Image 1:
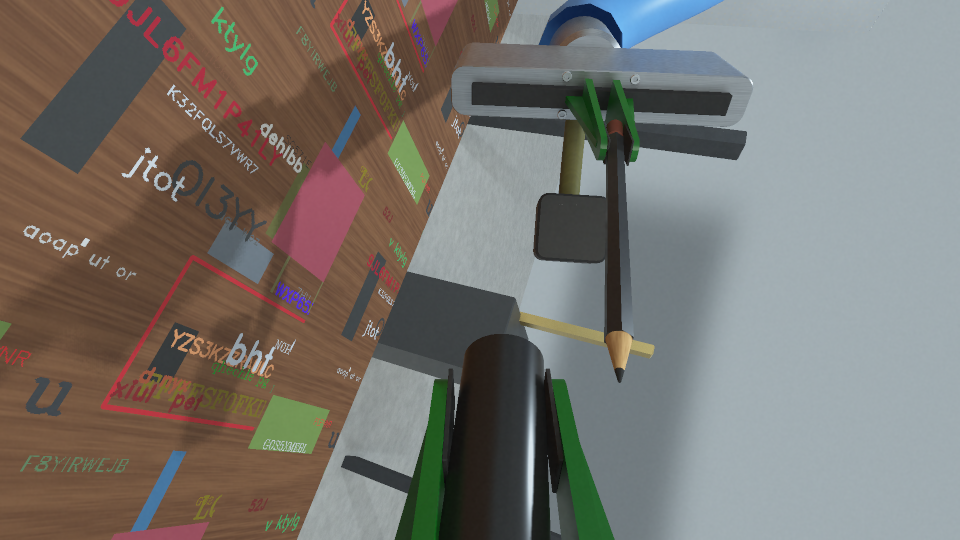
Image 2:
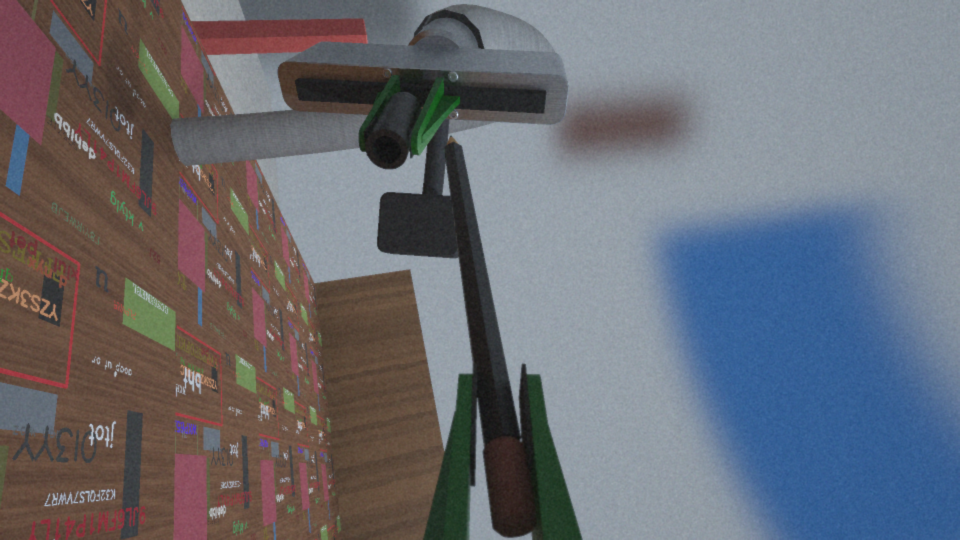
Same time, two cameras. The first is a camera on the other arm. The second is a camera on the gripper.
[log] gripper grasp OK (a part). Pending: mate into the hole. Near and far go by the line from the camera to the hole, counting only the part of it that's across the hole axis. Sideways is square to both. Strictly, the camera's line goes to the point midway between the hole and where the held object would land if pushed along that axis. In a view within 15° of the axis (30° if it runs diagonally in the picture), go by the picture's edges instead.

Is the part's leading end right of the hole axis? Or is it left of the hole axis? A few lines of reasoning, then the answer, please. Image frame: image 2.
Leading end at (450, 136), hole at (386, 149)
Gap along the axis ≈ 2.7 mm
Pushed straight in, it lands at (451, 133)
Its miss has a component of 57.0 px right
Scale that way ≈ 2.66 px/mm
Offset = 57.0 / 2.66 = 21.4 mm
=> Right

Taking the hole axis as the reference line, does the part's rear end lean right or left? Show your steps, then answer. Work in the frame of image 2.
Leading end at (450, 136)
50 mm back along its center line: (463, 208)
If it were straight, that would be at (440, 200)
The difference has a component of 24.6 px right
At about 3.44 px/mm, that's 24.6 / 3.44 = 7.2 mm
Its rear end leans asin(7.2 / 50) = 8° that way, so its leading end points left
=> Right

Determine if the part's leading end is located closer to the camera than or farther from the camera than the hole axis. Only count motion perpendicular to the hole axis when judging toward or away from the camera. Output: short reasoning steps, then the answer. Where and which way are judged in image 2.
Image 2: leading end at (450, 136), hole at (386, 149)
Image 1: leading end at (619, 381), hole at (503, 362)
Let g be the gap along the axis, d the offset away from image 2's camera, and s the offset to the right in image 2
s ≈ 21.4 mm
In image 2 it looks -15.2 mm out along the axis: 0.43 g + 0.9 d - 0.12 s = -15.2
In image 1 it looks -2.6 mm out along the axis: 0.75 g + 0.62 d + 0.23 s = -2.6
Solving: g = 2.6 mm, d = -15.3 mm
=> Closer

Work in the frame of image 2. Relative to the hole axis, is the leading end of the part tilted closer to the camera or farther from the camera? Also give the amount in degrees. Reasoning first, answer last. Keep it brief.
Leading end at (450, 136)
50 mm back along its center line: (463, 208)
If it were straight, that would be at (440, 200)
The difference has a component of 1.2 px farther from the camera
At about 3.03 px/mm, that's 1.2 / 3.03 = 0.4 mm
Its rear end leans asin(0.4 / 50) = 0° that way
=> 0°
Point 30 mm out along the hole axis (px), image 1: (508, 273)
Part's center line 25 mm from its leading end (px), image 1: (618, 302)
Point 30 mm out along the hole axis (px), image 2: (371, 185)
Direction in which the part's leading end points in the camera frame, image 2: [-0.12, -0.65, 0.75]
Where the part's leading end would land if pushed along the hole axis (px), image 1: (621, 391)

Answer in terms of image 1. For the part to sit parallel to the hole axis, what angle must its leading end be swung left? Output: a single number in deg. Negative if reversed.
-8

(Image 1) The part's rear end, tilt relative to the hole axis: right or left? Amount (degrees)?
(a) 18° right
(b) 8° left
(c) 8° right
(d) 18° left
c
